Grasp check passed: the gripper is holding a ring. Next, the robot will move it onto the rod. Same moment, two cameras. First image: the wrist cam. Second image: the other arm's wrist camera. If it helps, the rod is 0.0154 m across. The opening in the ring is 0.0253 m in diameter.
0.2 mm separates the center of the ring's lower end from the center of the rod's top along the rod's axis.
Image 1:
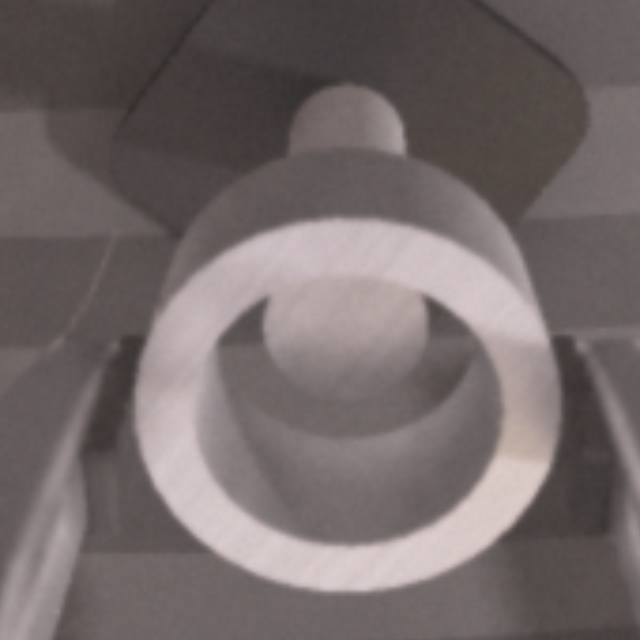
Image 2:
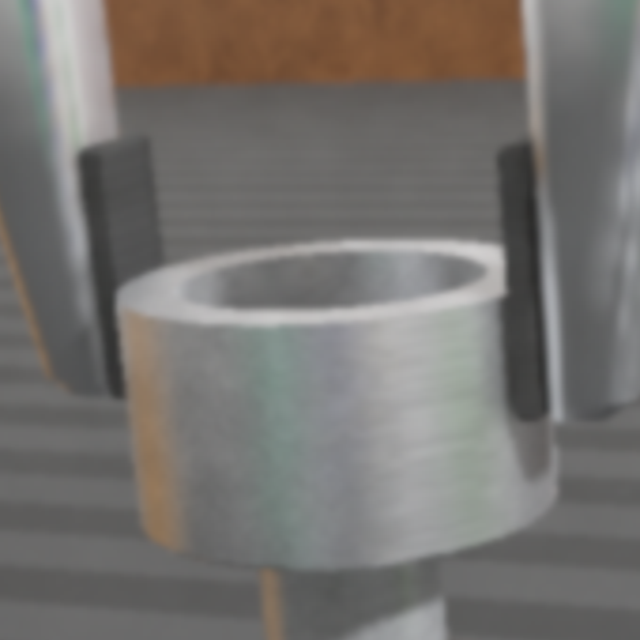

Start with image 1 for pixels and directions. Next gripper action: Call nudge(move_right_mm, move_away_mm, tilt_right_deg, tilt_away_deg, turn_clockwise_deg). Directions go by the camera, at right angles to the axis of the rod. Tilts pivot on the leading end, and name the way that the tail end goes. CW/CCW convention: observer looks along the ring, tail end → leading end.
nudge(-0.1, 0.7, 0, 0, 0)
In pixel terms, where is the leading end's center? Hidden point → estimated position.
[347, 322]
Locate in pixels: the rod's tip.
[346, 328]
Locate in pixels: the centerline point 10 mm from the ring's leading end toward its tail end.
[347, 369]
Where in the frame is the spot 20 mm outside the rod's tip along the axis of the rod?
[345, 429]
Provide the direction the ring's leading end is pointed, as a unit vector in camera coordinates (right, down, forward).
[0.00, -0.19, 0.98]
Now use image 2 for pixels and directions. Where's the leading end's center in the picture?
[349, 505]
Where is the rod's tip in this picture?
[344, 510]
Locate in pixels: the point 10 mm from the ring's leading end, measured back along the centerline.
[340, 389]
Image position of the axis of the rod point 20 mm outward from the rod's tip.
[324, 273]
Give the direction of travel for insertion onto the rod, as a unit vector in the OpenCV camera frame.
[0.06, 0.94, 0.34]
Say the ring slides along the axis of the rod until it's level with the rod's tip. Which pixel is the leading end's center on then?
[350, 508]
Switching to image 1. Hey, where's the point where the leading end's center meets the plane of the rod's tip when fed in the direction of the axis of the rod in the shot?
[347, 321]
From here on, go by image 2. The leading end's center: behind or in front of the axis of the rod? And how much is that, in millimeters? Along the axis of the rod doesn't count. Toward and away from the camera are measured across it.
1 mm behind
